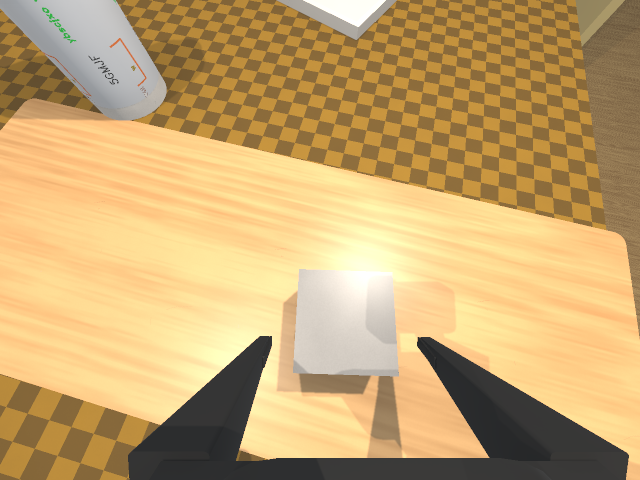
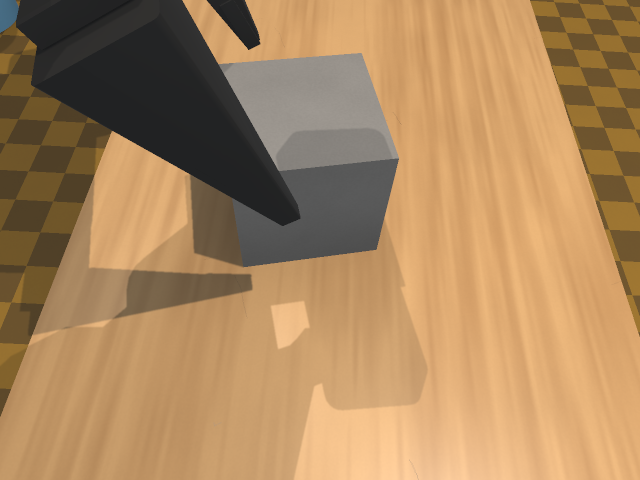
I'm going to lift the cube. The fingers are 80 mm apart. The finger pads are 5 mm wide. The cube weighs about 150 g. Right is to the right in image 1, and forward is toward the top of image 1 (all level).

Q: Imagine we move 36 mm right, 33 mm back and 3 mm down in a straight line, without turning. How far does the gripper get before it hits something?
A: About 18 mm
